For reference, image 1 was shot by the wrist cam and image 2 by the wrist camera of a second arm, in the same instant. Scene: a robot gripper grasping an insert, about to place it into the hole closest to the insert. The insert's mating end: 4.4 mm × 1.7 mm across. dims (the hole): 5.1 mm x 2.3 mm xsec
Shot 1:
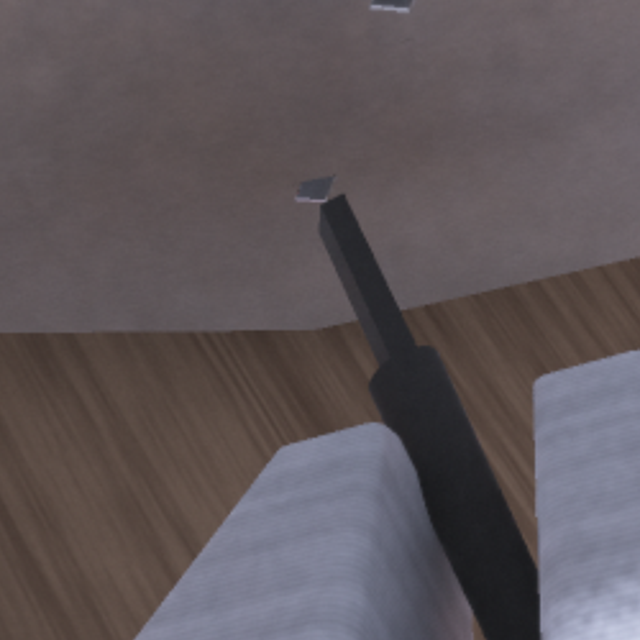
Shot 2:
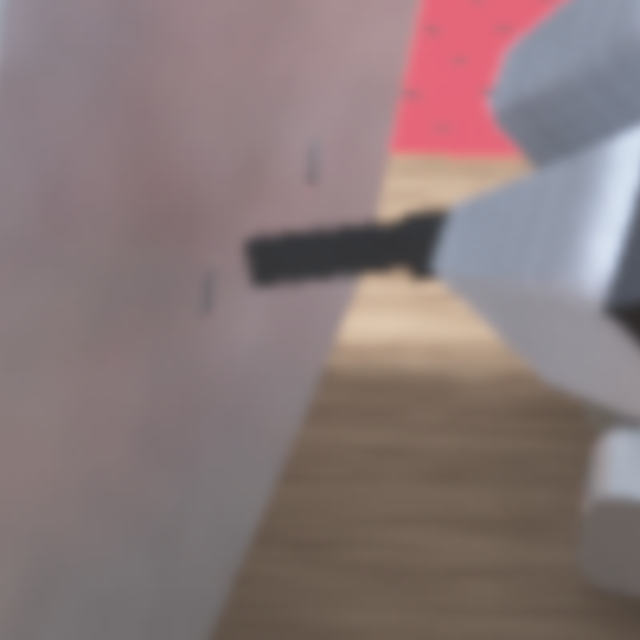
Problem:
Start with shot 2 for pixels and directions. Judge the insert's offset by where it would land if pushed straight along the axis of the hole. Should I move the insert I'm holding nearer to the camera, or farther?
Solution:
I should move it farther.
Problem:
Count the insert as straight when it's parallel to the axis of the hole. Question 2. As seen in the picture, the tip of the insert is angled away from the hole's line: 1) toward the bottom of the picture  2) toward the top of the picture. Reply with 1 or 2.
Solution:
1
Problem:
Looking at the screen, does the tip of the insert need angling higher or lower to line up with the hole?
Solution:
Higher
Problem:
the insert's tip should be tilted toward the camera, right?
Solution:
no
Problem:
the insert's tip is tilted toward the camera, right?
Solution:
yes
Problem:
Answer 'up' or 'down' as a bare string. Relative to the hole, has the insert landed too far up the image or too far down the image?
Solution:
up
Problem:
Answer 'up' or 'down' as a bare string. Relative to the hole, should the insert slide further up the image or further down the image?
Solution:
down
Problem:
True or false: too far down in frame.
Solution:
False
